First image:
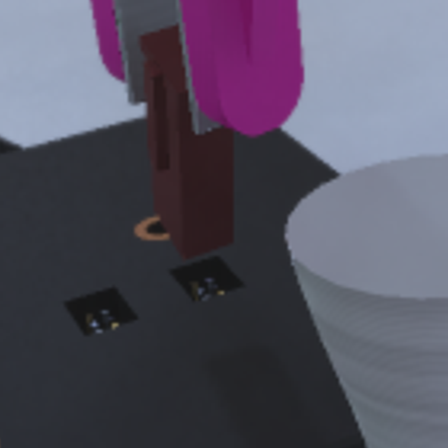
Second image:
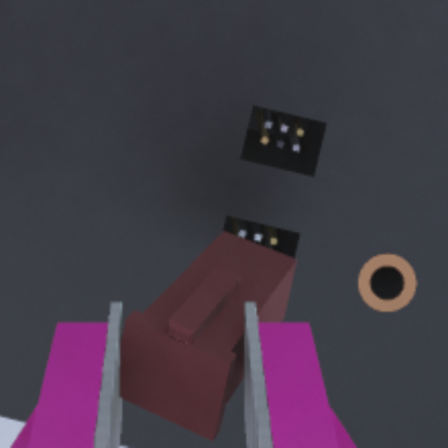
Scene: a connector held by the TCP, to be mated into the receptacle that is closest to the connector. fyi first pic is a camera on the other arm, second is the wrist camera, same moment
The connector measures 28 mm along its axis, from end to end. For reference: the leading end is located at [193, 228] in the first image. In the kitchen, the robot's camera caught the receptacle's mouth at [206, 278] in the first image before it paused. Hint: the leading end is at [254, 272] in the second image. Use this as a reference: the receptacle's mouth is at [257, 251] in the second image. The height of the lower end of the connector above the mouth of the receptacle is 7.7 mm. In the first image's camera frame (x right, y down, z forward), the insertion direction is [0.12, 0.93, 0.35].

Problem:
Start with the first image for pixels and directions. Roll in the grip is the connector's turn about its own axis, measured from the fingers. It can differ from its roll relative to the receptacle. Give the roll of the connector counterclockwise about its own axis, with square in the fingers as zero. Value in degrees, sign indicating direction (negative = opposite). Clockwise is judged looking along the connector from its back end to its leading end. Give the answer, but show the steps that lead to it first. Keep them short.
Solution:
Across its leading end, its midline runs from [168, 236] to [217, 219]
Square in the fingers, that would run from [171, 240] to [214, 215]
So it's rolled about 14° clockwise
Final answer: -14
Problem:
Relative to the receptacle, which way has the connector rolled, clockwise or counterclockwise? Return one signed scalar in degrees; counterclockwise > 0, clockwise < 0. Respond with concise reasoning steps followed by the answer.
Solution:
Across its leading end, its midline runs from [168, 236] to [217, 219]
Matched to the receptacle, that would run from [168, 236] to [217, 220]
So it's rolled about 1° counterclockwise
Final answer: 1
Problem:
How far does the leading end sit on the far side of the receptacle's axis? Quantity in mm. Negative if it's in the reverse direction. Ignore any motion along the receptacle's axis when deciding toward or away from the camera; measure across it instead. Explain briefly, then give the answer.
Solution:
The first image: leading end at [193, 228], receptacle at [206, 278]
The second image: leading end at [254, 272], receptacle at [257, 251]
Let g be the gap along the axis, d the offset away from the first image's camera, and s the offset to the right in the first image
s ≈ -0.7 mm
In the first image it looks 6.1 mm out along the axis: 0.88 g + 0.48 d = 6.1
In the second image it looks -0.6 mm across the axis (right is positive): 0.78 d - 0.63 s = -0.6
Solving: g = 7.7 mm, d = -1.3 mm
Final answer: -1.3
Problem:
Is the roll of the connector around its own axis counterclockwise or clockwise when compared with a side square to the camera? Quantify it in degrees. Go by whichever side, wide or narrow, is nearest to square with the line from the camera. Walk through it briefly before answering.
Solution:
Across its leading end, its midline runs from [168, 236] to [217, 219]
Square to the camera, that would run from [166, 229] to [220, 227]
So it's rolled about 23° counterclockwise
Final answer: Counterclockwise, 23 deg
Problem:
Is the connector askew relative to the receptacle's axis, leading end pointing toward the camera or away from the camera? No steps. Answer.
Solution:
Away
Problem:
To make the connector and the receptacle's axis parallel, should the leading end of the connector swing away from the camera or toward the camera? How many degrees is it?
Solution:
Toward, 21 deg
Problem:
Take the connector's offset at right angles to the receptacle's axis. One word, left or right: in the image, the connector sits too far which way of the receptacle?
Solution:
left
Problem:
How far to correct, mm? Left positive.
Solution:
-0.7 mm
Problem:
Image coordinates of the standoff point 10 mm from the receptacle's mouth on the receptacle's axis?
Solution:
[196, 205]
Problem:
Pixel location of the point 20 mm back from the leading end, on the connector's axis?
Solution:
[189, 106]
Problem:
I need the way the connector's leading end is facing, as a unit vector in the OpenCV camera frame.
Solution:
[0.01, 0.76, 0.65]
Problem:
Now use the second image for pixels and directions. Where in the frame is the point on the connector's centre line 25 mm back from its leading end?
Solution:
[178, 366]
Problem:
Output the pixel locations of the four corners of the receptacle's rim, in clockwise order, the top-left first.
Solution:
[226, 215], [300, 233], [287, 287], [213, 269]
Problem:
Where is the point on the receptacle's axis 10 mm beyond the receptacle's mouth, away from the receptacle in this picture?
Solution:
[263, 294]
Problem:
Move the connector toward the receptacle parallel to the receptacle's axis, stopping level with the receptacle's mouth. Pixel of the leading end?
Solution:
[250, 240]
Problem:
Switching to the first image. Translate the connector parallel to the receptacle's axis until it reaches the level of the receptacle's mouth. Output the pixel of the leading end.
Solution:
[201, 284]
